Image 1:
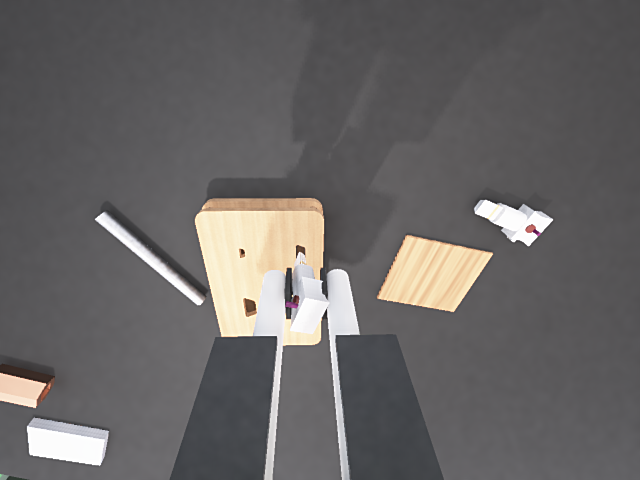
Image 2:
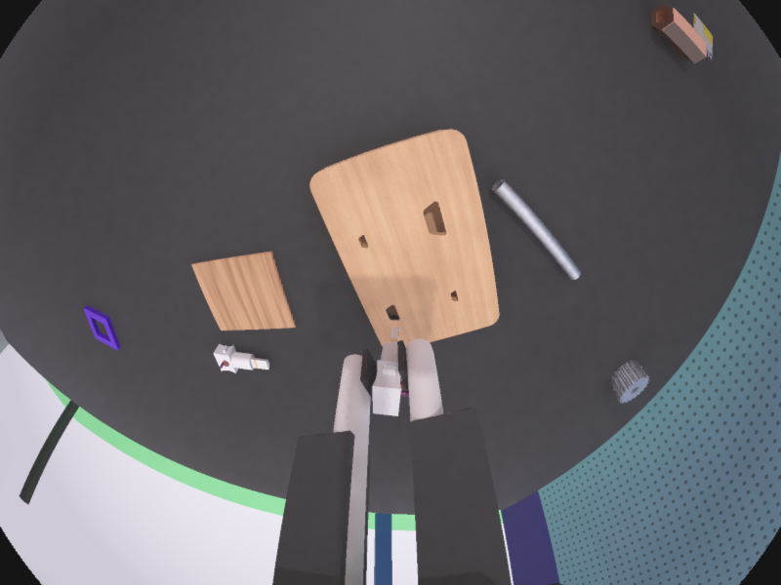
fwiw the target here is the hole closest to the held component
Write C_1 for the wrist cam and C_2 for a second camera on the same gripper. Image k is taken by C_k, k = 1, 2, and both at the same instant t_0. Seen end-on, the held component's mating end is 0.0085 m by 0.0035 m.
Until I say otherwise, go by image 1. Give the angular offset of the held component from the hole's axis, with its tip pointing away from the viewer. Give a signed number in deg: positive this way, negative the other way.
-1
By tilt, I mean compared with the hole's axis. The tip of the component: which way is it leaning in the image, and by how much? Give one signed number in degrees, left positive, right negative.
6°
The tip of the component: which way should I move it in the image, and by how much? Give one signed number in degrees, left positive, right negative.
-6°
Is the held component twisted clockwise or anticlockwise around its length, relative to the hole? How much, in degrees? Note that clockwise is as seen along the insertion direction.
Clockwise, 21°
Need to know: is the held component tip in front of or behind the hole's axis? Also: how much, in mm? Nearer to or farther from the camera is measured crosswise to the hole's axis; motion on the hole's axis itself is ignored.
In front, 4 mm
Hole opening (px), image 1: (300, 252)
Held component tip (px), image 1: (299, 258)
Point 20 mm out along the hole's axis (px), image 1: (300, 275)
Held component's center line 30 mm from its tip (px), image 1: (306, 299)
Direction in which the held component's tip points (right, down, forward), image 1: [-0.13, -0.55, 0.83]
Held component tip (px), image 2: (395, 333)
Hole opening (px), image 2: (392, 313)
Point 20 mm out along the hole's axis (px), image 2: (392, 340)
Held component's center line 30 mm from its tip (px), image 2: (388, 382)
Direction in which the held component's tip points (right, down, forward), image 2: [0.10, -0.54, 0.83]
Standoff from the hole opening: 11 mm
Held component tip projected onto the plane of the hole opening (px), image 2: (395, 319)
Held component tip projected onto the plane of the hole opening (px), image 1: (300, 246)
